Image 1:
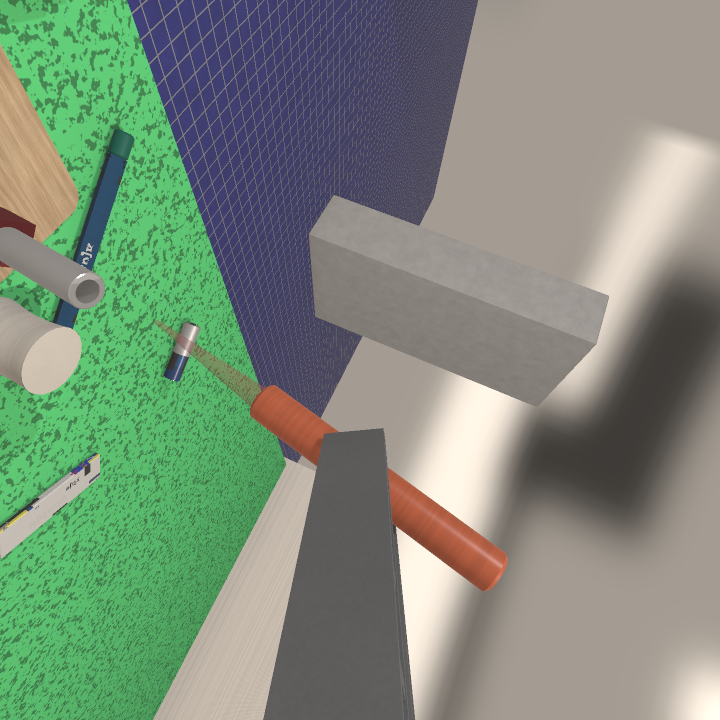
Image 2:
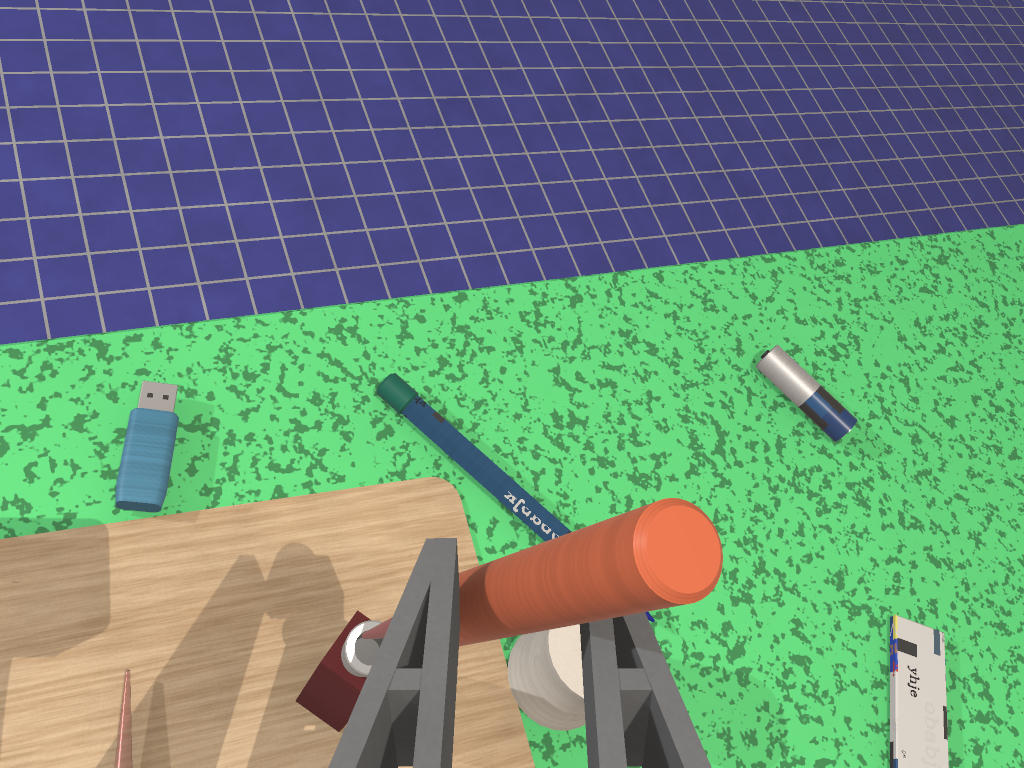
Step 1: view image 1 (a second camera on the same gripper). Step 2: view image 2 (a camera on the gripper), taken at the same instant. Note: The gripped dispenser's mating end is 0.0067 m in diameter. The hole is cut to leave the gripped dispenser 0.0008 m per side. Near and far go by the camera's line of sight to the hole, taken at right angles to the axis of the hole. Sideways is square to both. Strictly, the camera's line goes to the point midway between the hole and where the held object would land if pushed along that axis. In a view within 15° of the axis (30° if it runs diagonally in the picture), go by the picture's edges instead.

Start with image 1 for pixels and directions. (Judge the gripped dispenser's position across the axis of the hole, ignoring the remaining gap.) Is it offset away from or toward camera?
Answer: Toward
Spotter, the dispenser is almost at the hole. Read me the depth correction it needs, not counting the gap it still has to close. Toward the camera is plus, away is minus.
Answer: -2 mm
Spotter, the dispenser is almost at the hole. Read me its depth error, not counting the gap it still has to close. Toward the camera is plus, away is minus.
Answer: +2 mm
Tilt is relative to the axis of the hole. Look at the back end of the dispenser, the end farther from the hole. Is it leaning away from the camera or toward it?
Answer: Away
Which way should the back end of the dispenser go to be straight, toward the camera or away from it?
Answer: Toward the camera, by 13°.
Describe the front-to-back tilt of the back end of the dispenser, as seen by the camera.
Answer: Leaning away from the camera
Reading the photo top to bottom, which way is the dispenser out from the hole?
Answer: Toward the top
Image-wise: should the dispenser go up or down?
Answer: Down
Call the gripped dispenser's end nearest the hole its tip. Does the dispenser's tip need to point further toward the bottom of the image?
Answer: Yes
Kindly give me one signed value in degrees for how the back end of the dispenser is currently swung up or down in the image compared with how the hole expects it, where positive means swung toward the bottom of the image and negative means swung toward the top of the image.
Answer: +6°
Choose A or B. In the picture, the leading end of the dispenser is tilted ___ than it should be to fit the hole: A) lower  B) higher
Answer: B
